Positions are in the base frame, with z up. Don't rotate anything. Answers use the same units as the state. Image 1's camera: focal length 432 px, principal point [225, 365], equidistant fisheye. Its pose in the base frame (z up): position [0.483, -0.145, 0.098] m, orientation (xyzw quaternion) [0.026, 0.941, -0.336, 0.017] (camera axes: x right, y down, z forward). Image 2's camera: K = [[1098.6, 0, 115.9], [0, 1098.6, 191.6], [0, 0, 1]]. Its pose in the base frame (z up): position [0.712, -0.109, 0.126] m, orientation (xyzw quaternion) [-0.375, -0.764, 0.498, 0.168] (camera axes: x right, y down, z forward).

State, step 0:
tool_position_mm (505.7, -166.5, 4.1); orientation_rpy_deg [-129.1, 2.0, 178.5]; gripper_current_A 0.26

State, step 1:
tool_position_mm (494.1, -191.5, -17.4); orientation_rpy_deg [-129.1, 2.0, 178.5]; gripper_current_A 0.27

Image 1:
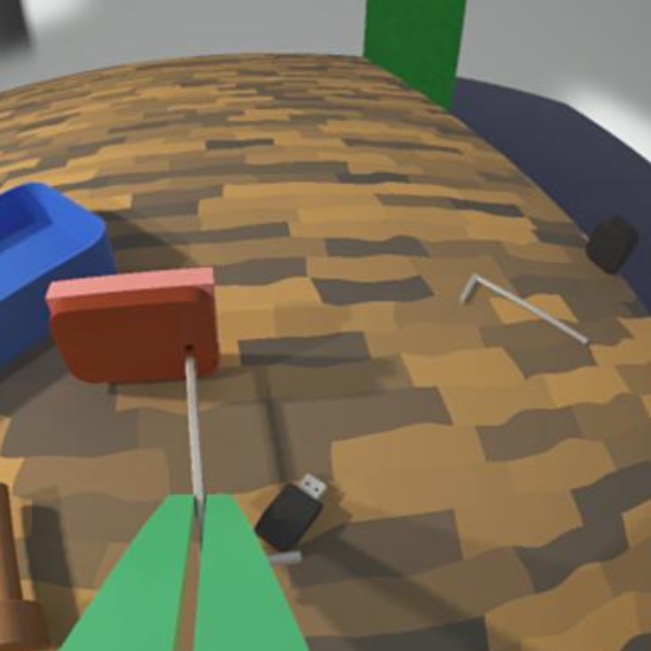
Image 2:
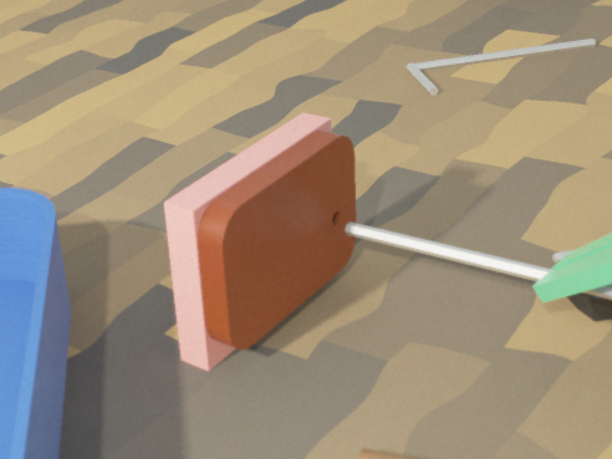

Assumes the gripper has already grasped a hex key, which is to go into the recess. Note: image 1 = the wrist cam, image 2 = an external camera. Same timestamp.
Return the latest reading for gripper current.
0.27 A
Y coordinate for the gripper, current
-191.5
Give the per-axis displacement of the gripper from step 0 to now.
(-11.6, -25.0, -21.5)
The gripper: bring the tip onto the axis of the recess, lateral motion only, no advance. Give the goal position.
(494.3, -191.5, -15.2)
